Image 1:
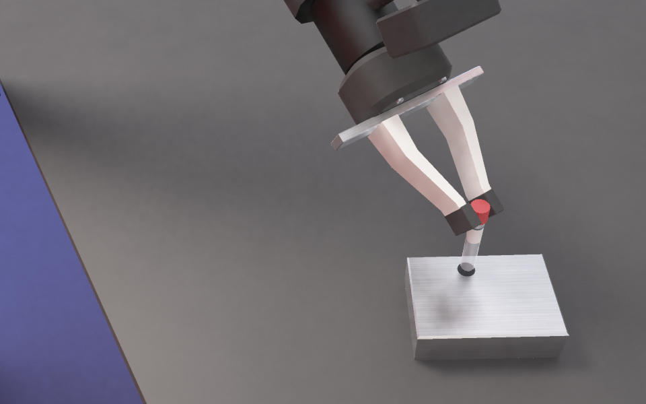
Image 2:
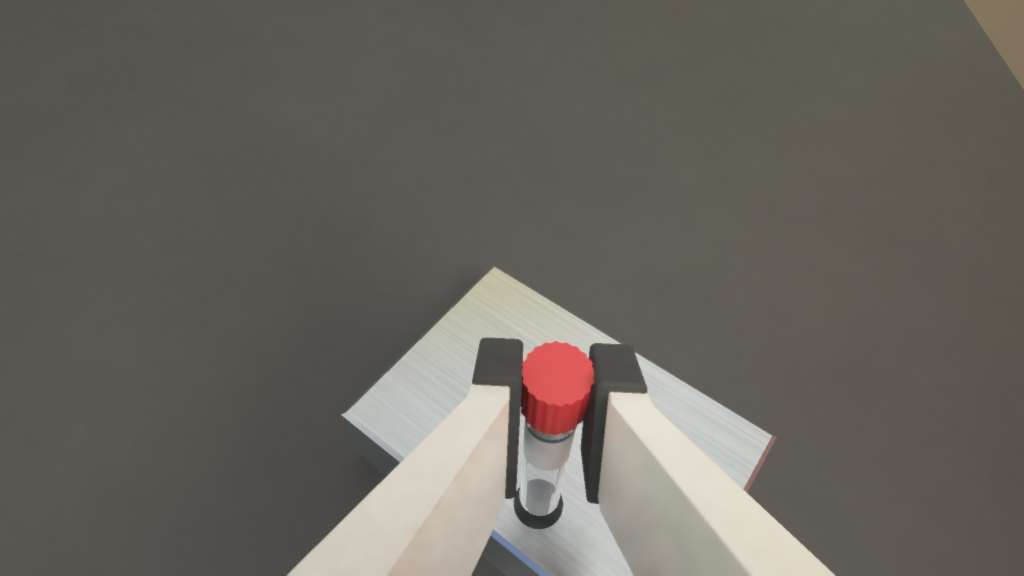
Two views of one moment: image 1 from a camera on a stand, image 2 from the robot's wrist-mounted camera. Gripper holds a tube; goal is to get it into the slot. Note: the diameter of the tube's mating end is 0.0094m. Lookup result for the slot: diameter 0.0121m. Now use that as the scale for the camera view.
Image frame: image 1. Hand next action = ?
It's lined up and straight, so push it straight in.
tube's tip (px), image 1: (467, 265)
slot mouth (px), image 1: (466, 269)
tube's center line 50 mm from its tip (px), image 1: (478, 216)
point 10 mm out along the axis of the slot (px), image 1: (468, 260)
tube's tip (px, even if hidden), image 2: (539, 496)
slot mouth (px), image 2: (538, 503)
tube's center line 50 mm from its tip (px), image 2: (554, 398)
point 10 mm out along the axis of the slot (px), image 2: (540, 489)
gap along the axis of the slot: 4.1 mm
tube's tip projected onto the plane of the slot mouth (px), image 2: (538, 502)
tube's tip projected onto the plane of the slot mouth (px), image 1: (466, 269)
